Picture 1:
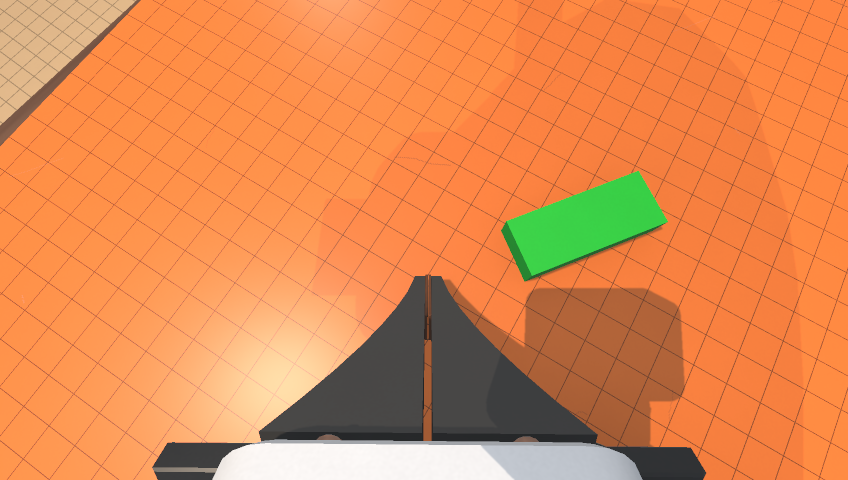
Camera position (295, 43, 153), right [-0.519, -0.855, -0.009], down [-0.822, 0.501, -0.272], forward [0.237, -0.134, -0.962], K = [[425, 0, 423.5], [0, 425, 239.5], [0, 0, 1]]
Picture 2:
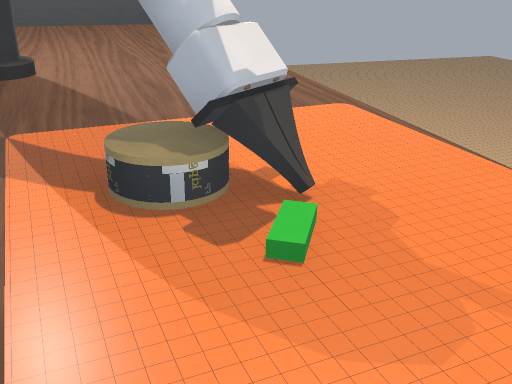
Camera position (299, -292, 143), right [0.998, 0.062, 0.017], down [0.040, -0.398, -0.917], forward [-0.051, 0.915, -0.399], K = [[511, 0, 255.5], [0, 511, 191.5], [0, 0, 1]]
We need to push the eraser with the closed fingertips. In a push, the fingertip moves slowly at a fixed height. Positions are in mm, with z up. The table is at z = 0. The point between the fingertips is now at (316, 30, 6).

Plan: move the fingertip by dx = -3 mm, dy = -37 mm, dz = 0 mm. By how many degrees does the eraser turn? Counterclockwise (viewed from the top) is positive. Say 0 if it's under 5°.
0

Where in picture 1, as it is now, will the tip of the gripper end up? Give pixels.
(518, 239)

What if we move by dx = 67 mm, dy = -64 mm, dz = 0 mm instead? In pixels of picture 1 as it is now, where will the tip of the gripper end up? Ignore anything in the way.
(476, 64)

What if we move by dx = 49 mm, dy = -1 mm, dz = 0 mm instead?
(363, 175)

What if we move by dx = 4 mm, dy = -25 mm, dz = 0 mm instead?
(480, 241)
